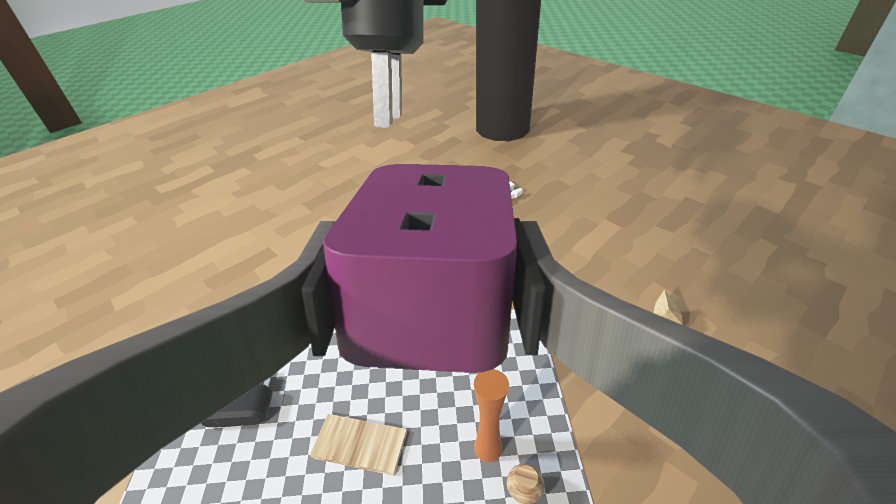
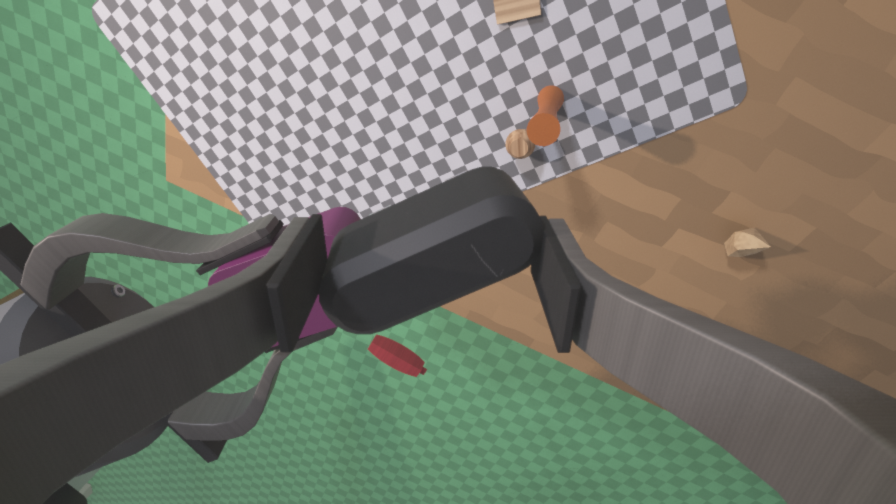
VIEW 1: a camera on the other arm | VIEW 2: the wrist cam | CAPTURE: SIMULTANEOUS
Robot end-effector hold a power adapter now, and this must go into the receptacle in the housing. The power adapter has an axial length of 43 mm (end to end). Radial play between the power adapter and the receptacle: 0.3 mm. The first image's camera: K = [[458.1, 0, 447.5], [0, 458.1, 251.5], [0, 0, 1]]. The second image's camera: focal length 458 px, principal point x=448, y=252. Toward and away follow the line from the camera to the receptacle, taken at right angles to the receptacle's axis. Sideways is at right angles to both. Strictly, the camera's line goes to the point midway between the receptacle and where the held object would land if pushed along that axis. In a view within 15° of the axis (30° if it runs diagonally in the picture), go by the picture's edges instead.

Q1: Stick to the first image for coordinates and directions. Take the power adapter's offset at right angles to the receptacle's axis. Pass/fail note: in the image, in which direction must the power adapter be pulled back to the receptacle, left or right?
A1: Right
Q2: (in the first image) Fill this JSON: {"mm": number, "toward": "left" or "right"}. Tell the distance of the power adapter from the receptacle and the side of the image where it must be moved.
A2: {"mm": 7.7, "toward": "right"}
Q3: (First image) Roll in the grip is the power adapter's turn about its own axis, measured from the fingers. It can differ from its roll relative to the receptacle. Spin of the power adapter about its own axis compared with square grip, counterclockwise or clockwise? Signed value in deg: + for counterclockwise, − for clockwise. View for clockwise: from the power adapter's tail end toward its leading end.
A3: 24
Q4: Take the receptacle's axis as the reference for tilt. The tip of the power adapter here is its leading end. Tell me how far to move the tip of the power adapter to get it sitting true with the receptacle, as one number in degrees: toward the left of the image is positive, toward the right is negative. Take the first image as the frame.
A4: -2°
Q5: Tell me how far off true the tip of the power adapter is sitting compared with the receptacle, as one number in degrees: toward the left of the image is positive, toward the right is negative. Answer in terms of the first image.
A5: 2°
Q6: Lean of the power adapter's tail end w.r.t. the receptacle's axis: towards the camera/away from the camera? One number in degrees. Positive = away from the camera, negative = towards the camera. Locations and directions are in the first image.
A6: 5
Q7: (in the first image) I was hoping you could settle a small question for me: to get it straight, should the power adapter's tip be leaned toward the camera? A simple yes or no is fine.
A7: No
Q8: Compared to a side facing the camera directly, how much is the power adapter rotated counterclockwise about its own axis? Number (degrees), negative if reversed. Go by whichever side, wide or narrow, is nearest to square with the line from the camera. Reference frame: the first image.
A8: -8
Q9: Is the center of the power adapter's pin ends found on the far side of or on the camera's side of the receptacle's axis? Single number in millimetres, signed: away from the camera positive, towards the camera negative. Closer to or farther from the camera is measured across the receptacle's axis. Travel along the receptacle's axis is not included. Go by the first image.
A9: 50.4
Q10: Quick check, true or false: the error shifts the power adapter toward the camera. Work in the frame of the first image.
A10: False
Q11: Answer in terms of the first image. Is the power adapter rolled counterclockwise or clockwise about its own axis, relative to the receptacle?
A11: counterclockwise
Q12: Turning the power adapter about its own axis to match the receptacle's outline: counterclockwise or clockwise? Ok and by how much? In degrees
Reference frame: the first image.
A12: clockwise, 3°
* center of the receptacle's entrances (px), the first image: x=426, y=197
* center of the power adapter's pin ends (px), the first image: x=389, y=121
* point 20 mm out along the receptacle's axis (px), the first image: x=424, y=90
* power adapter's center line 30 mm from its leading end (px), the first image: x=386, y=2
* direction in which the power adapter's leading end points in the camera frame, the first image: [-0.02, 0.93, 0.38]
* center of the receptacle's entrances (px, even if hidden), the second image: x=294, y=291
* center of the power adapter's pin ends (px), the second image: x=420, y=198
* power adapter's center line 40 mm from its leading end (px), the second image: x=431, y=269
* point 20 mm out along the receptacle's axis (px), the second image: x=273, y=331
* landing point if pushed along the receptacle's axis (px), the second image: x=421, y=192
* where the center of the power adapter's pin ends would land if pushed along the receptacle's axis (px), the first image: x=390, y=136
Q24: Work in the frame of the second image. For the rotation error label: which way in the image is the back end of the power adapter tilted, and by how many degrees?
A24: Right, 5°
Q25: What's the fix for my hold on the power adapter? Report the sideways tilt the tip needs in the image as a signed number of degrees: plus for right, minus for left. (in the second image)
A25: 5°
